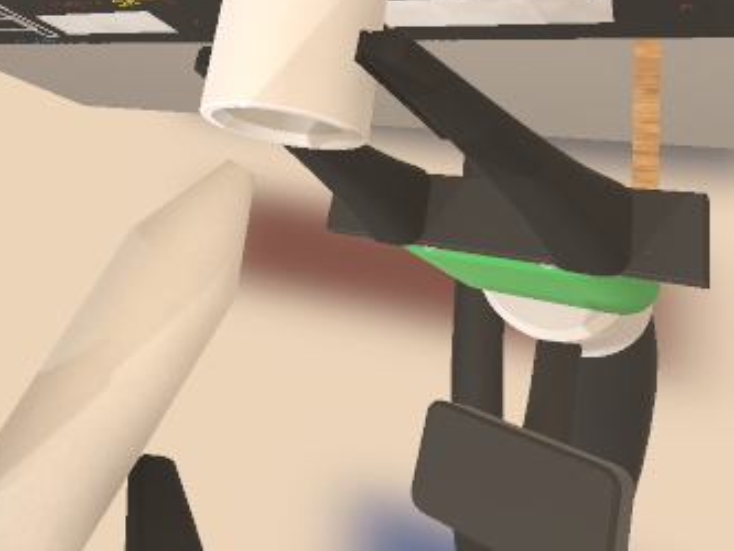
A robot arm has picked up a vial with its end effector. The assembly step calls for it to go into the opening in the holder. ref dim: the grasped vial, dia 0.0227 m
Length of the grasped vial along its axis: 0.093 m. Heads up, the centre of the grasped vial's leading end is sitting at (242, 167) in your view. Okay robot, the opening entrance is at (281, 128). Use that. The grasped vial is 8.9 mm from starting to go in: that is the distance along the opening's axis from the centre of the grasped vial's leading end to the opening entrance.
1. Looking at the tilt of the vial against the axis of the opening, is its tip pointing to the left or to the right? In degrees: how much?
22° right
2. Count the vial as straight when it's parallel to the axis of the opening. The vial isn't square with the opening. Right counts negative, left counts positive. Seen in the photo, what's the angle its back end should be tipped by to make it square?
-22°
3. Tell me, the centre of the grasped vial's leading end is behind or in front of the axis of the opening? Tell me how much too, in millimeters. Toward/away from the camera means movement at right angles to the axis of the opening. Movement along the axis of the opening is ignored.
1.0 mm in front
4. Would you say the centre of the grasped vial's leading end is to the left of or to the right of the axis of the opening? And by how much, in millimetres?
6.0 mm left
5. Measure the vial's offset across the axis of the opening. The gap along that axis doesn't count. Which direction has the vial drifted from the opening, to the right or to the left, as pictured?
It has drifted to the left.
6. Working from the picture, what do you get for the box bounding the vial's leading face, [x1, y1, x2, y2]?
[229, 159, 255, 175]
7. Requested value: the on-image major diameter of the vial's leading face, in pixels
30
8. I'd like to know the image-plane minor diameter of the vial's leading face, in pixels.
2
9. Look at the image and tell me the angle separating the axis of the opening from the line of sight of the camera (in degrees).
78
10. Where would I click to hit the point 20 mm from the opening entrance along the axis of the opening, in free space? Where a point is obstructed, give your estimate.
(263, 234)
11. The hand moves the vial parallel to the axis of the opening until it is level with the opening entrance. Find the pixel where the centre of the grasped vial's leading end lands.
(250, 121)
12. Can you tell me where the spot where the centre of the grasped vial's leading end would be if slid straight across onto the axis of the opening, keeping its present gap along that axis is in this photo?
(273, 174)
